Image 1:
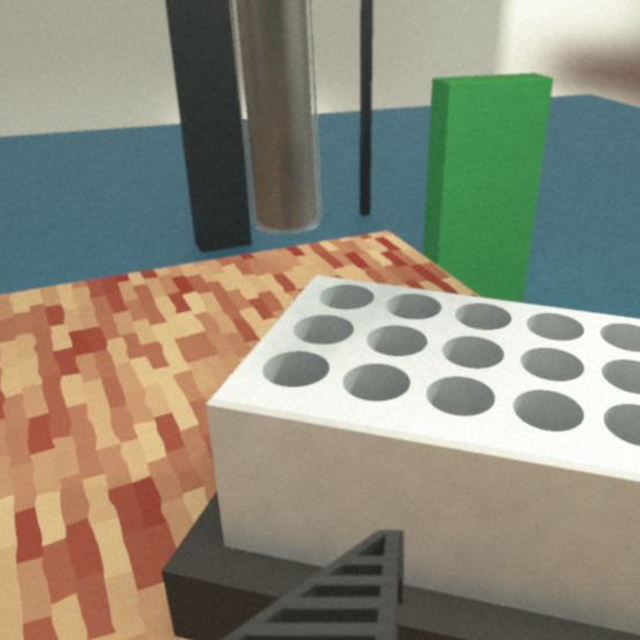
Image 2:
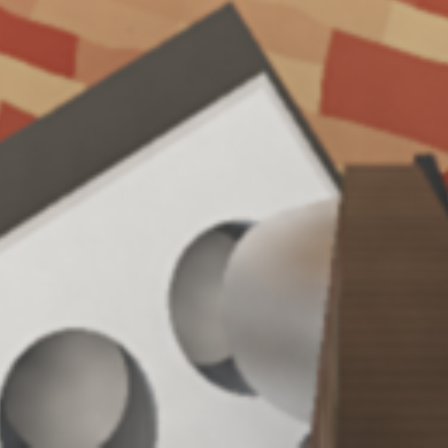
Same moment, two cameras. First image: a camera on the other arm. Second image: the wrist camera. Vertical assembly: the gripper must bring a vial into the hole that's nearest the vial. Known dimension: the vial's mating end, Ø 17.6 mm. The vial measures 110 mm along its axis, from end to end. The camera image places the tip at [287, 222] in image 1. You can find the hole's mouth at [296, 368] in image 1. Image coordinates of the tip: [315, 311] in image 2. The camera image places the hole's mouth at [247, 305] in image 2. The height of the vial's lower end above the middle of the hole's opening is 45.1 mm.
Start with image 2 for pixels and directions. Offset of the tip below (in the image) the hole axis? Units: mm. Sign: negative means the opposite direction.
-1.1
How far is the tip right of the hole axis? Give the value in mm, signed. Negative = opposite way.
-0.8
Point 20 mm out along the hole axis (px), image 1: [293, 307]
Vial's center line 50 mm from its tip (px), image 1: [271, 5]
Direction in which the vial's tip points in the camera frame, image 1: [-0.02, 0.87, 0.50]
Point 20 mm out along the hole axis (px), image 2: [276, 313]
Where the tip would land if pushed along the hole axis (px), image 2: [239, 295]
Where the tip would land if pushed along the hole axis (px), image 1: [294, 371]
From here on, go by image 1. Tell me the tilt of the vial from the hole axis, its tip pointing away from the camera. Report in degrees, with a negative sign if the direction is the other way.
0
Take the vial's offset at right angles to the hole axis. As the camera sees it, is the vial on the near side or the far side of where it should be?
the near side
